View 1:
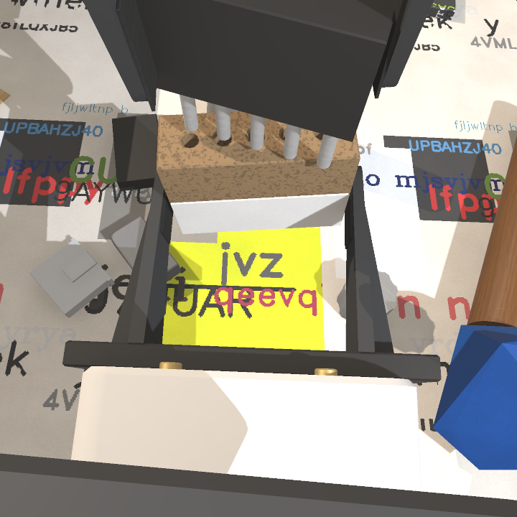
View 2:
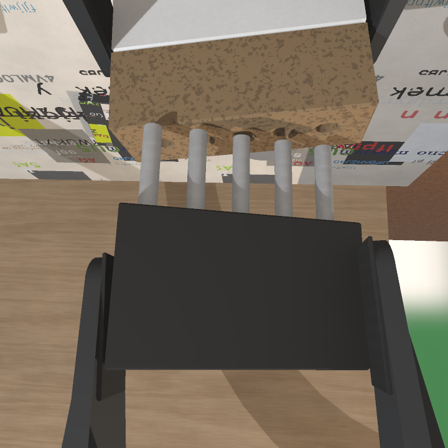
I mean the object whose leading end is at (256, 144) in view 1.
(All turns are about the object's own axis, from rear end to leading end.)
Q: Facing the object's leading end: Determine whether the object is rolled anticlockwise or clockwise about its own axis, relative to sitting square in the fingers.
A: Anticlockwise

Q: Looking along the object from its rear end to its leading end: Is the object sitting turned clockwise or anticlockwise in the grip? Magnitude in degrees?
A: Clockwise, 20.2 degrees

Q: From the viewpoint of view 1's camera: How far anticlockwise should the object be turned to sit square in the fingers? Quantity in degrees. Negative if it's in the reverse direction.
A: 20.2

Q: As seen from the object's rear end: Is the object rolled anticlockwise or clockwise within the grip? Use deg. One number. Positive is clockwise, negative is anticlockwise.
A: 20.2
